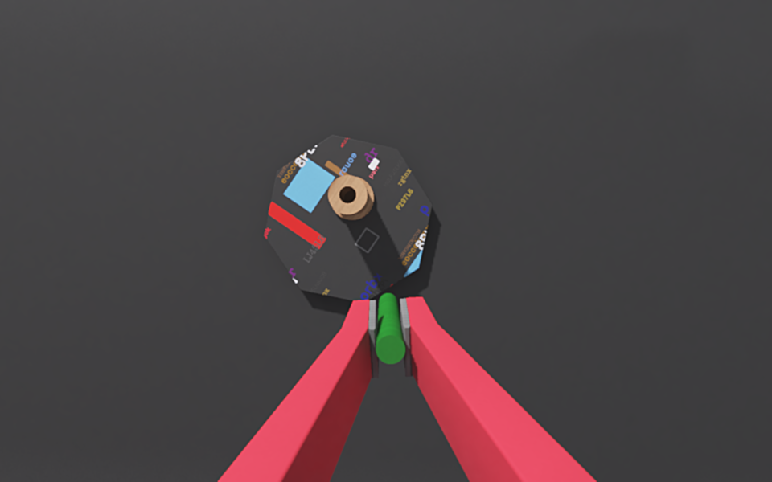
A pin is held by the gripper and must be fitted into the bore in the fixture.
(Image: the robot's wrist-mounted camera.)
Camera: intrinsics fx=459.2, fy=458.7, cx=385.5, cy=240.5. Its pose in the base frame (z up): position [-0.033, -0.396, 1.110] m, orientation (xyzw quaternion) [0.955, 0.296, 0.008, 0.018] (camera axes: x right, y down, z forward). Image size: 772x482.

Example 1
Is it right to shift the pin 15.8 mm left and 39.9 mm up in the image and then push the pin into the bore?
Yes. It's already straight, so go ahead.
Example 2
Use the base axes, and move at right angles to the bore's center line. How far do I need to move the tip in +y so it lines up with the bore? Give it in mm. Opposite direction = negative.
24.0
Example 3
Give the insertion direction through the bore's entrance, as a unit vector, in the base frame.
[0.00, 0.00, -1.00]
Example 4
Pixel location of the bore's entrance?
(347, 194)
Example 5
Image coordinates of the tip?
(388, 302)
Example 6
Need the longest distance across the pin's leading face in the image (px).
18 px
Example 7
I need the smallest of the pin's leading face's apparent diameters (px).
18 px
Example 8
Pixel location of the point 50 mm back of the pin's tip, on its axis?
(389, 335)
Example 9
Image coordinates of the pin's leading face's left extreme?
(379, 302)
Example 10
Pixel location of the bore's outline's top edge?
(347, 186)
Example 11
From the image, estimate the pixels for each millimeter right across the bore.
2.5
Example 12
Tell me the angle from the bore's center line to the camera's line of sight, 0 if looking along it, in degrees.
6°
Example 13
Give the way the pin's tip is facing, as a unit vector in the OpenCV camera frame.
[0.00, -0.04, 1.00]
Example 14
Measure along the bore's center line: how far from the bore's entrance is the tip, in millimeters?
Can't tell exactly when looking along the axis: roughly 9 to 29 mm. A look from the side would settle it.
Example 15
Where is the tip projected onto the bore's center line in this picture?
(344, 191)
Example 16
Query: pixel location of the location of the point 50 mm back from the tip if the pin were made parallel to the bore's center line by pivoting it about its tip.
(389, 335)
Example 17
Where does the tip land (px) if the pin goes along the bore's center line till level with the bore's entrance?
(387, 295)
